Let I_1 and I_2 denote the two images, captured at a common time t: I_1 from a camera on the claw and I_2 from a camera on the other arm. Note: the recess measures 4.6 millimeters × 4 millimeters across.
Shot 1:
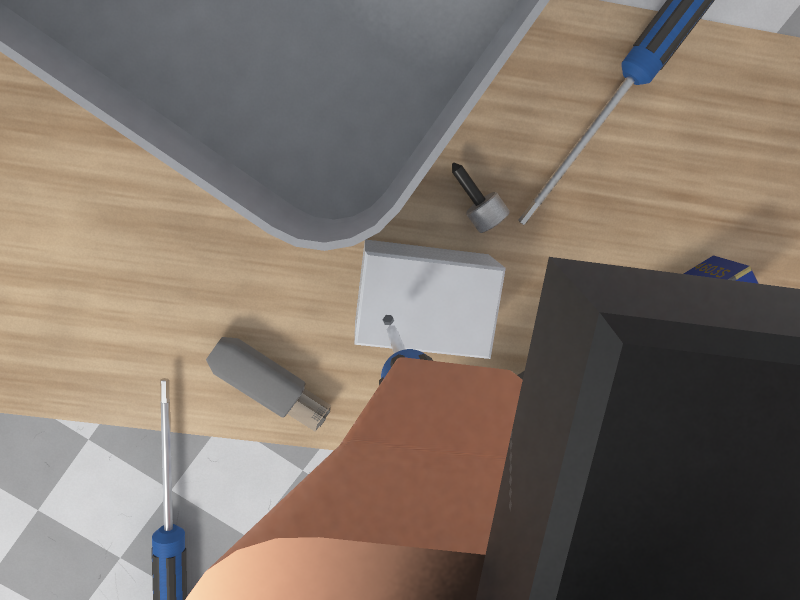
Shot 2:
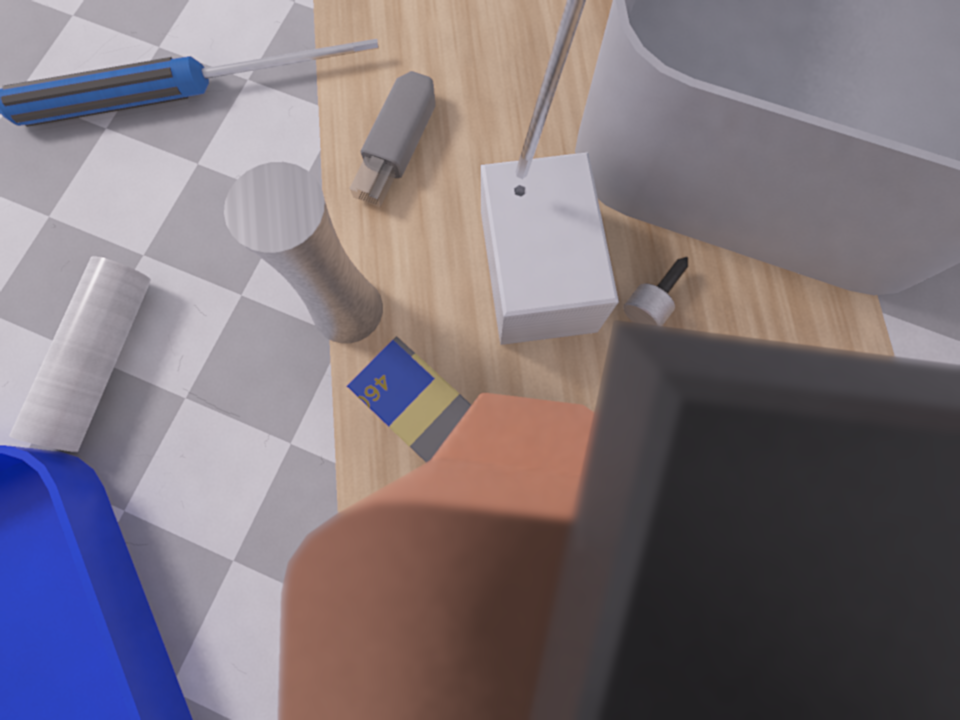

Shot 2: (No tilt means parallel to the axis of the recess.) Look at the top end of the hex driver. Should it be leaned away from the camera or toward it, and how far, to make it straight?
Toward the camera, 2 degrees
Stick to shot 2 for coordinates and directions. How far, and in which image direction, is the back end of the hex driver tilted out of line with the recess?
6° to the right
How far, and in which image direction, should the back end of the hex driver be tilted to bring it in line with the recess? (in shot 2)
6° to the left
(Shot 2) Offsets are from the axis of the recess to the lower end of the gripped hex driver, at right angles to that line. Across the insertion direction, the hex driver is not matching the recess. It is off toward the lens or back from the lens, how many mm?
Toward the lens, 1 mm.
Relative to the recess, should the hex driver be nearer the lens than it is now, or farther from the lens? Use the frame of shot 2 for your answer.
Farther
